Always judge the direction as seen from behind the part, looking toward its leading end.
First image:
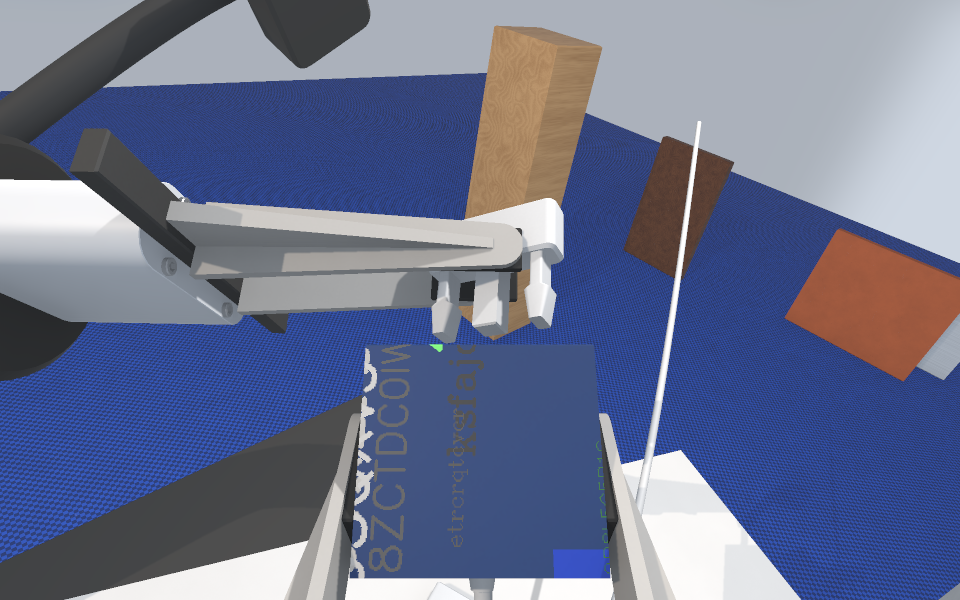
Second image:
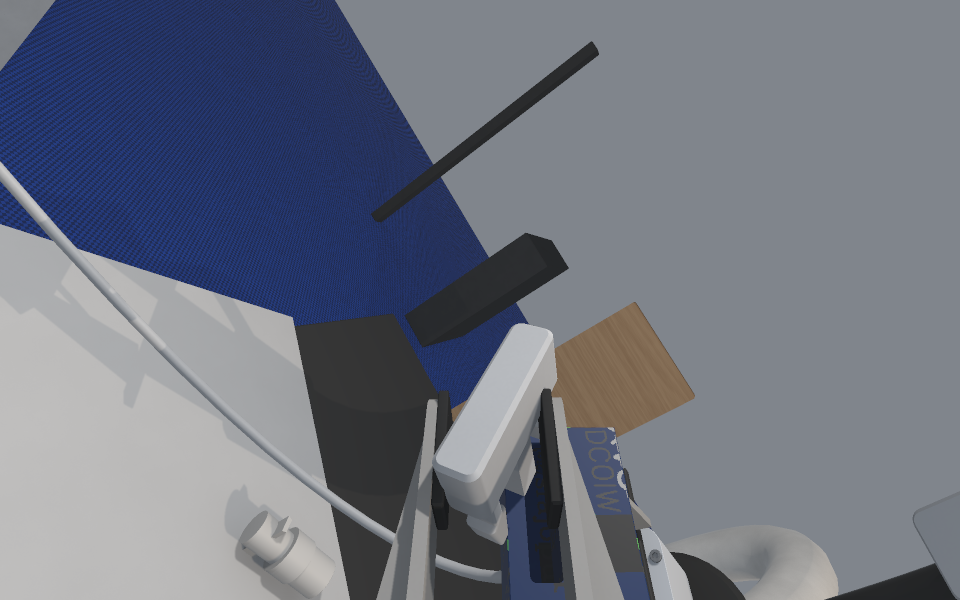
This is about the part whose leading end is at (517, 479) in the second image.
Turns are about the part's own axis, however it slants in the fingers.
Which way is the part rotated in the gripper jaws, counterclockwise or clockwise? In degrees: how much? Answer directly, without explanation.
27.1° clockwise
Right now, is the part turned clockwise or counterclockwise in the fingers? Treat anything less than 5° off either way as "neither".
Clockwise
